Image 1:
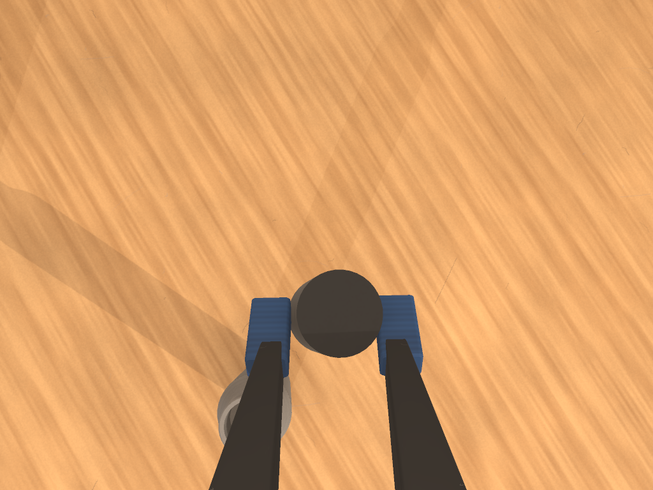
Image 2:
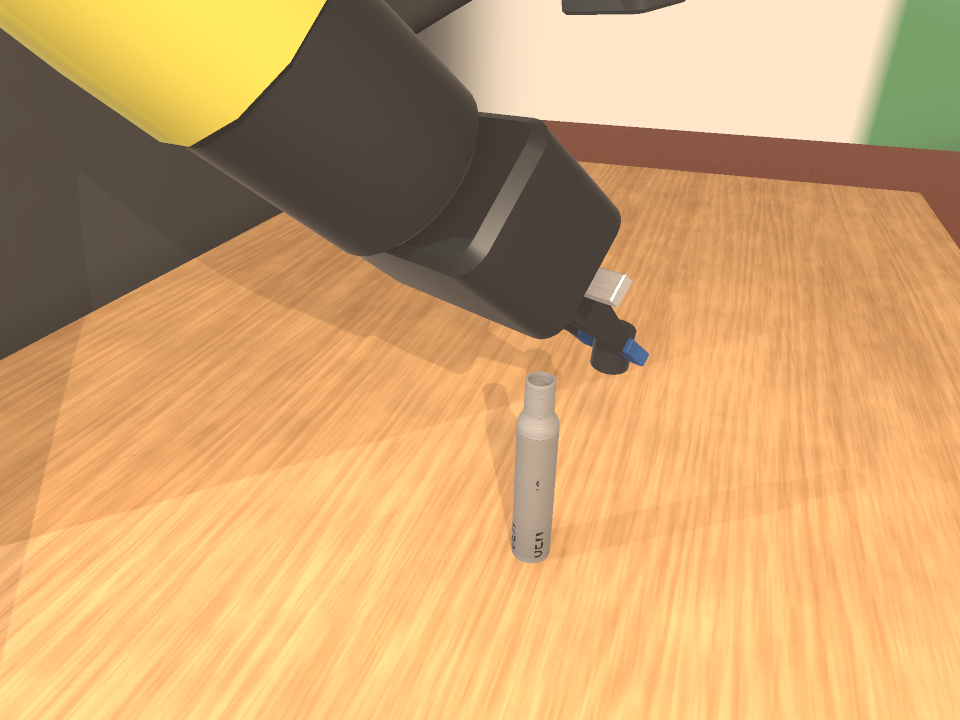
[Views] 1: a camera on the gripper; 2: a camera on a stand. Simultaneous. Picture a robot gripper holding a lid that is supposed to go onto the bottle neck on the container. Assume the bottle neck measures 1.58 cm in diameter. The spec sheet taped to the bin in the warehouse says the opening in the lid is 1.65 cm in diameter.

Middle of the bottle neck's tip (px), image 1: [249, 426]
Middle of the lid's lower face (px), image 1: [326, 314]
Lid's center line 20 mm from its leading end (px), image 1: [339, 313]
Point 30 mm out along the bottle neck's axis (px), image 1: [240, 448]
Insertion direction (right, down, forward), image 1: [-0.06, 0.13, 0.99]
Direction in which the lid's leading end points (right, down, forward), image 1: [-0.15, 0.12, 0.98]
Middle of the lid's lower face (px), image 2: [609, 364]
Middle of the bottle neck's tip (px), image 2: [540, 379]
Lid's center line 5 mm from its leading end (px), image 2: [610, 355]
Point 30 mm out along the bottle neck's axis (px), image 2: [544, 325]
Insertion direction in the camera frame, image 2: [-0.01, 0.87, 0.50]
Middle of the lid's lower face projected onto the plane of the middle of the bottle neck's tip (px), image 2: [607, 376]
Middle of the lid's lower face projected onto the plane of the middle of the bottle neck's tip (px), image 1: [324, 315]
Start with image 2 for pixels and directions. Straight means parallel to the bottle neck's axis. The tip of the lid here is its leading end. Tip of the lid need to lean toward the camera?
Yes
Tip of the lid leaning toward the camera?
No
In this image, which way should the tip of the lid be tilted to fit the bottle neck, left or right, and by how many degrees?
Right, 4 degrees
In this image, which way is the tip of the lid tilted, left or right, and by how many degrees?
Left, 4 degrees
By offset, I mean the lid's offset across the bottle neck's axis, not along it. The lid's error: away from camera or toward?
Away from the camera.
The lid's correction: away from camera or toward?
Toward the camera.
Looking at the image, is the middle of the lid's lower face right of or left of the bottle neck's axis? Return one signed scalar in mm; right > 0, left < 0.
33.4
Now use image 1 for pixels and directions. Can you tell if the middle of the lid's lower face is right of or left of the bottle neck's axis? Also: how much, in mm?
Right, 19.4 mm
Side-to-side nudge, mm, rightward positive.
-19.4 mm
